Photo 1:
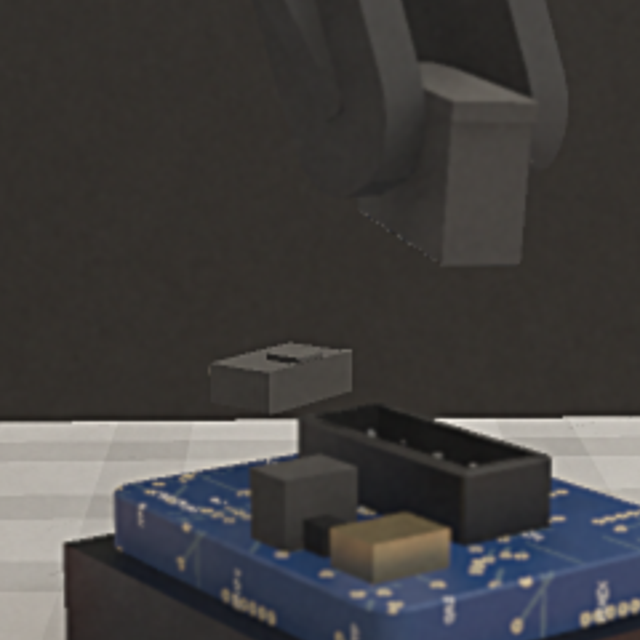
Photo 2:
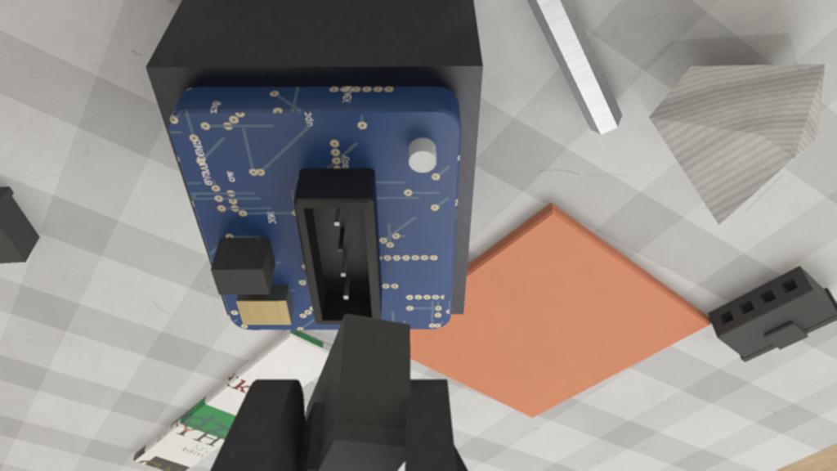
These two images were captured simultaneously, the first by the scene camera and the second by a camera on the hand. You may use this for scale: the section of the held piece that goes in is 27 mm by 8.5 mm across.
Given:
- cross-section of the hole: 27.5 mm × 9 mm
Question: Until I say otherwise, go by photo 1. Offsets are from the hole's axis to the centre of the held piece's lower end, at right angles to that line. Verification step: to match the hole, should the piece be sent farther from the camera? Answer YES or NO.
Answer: NO
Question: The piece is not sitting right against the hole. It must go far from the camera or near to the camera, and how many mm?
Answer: Near to the camera, by 4 mm.
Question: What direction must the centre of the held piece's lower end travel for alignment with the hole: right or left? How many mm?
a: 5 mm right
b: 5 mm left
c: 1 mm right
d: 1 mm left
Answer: d
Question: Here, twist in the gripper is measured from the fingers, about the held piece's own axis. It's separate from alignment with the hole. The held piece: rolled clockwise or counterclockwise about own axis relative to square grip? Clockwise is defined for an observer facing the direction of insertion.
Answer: Clockwise
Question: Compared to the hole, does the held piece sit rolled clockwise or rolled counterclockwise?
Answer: Clockwise
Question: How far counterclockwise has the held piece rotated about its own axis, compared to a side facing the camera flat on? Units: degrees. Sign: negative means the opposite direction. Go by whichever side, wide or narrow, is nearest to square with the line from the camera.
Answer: 21
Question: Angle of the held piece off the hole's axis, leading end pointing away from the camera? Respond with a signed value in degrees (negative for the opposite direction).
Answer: 4
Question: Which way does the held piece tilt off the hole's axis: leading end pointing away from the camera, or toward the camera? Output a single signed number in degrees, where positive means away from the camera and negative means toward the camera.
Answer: 4
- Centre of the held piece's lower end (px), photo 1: (434, 237)
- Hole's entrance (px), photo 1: (419, 434)
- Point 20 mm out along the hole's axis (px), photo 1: (421, 249)
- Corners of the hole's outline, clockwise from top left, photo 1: (312, 415), (378, 405), (535, 454), (467, 467)
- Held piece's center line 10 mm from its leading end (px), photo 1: (441, 144)
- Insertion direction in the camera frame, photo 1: [-0.01, 0.97, 0.24]
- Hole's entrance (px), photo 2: (341, 269)
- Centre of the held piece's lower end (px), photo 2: (353, 368)
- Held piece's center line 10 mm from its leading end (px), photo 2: (349, 436)
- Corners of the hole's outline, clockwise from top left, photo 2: (303, 208), (363, 208), (372, 320), (322, 321)
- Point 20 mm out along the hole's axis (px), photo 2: (330, 373)
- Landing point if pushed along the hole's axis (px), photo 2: (361, 260)
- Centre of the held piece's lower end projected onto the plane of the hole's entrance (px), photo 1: (433, 426)
